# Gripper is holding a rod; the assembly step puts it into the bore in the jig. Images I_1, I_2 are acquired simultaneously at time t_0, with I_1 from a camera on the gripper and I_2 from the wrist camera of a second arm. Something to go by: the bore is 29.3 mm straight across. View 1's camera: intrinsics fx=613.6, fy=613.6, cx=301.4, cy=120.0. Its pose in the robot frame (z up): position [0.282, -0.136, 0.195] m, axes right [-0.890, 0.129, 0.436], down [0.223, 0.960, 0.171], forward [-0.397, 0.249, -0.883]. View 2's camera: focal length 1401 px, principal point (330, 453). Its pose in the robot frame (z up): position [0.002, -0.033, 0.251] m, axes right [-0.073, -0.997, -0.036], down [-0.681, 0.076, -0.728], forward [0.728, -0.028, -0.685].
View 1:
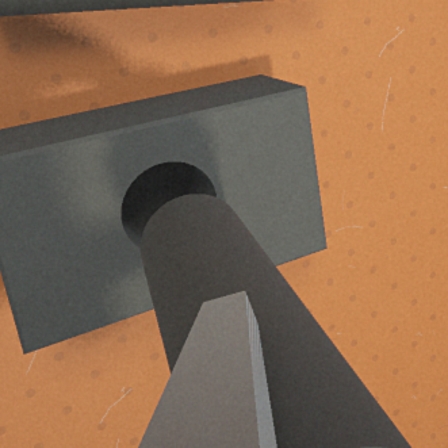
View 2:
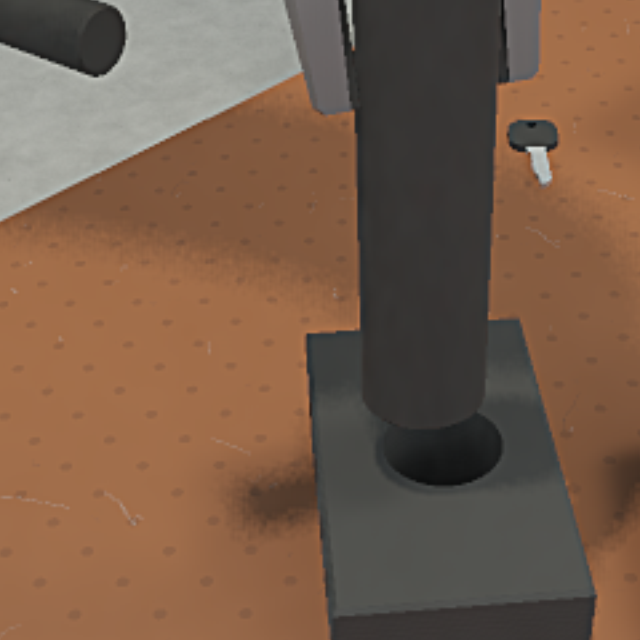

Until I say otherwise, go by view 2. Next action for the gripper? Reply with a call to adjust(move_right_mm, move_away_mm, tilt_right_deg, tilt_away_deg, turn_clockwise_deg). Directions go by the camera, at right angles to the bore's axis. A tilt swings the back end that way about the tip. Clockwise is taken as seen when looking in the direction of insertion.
adjust(4.8, 1.8, 0, -6, 0)
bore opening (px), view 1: (170, 208)
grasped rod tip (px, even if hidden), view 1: (192, 241)
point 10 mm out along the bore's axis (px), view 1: (179, 219)
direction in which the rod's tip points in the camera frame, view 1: [-0.34, -0.18, 0.92]
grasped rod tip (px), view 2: (423, 397)
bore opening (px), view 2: (442, 444)
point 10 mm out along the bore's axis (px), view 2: (443, 413)
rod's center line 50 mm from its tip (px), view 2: (424, 204)
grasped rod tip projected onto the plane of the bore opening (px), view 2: (422, 448)
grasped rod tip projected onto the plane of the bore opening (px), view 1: (177, 222)
